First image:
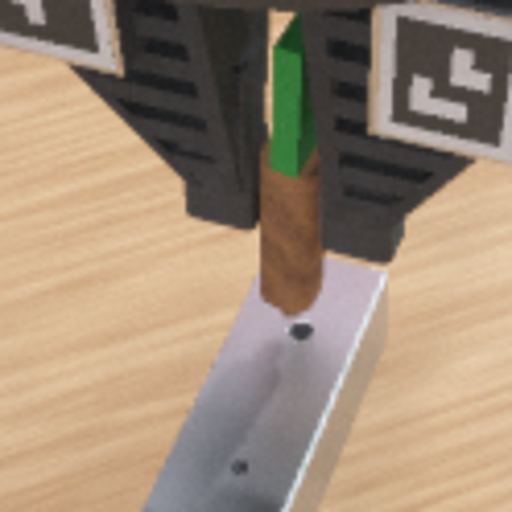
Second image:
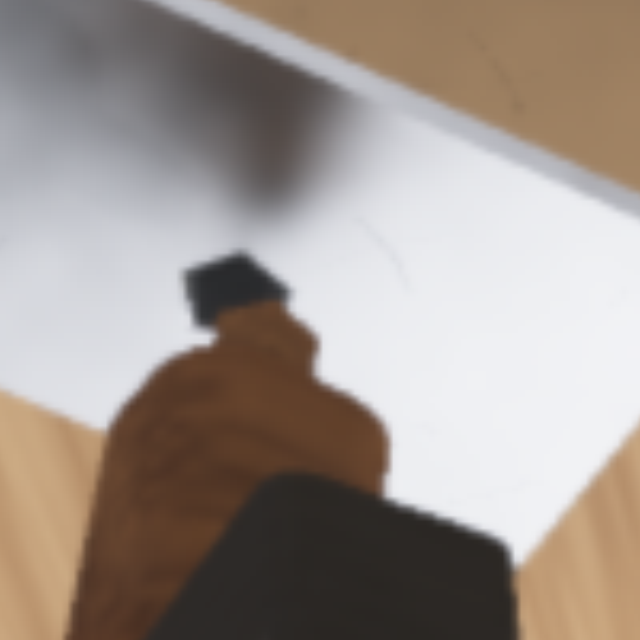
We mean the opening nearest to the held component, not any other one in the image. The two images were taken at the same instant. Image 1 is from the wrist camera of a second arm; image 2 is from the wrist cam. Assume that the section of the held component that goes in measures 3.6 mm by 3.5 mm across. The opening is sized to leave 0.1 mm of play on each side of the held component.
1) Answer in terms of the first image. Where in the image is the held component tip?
[289, 309]

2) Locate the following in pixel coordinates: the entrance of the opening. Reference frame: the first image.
[301, 330]

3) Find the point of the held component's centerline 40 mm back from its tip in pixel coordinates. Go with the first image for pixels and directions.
[300, 96]

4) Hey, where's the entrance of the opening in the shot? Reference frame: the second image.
[233, 297]

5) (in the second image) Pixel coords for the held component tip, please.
[265, 334]

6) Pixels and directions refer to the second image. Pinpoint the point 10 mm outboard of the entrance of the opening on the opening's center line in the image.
[209, 498]

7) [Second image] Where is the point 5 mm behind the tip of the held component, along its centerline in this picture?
[248, 444]

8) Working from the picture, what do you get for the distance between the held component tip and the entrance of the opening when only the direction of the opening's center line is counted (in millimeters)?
3.5 mm

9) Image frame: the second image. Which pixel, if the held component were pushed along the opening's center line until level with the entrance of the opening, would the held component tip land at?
[272, 268]

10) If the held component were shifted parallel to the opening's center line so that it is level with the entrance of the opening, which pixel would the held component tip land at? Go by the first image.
[291, 324]

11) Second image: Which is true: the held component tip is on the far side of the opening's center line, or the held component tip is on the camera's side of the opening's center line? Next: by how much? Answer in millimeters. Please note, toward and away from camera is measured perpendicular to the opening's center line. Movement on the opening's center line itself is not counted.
Camera's side, 1.5 mm

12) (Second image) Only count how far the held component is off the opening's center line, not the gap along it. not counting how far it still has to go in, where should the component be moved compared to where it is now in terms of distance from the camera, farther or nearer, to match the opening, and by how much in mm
farther, 1.5 mm

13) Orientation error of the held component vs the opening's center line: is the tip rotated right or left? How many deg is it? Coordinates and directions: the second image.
Right, 2°

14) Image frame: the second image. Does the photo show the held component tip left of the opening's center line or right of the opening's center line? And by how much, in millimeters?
Right, 1.3 mm

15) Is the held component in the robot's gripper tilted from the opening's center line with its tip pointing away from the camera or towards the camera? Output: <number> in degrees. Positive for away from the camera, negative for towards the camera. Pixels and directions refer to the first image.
2
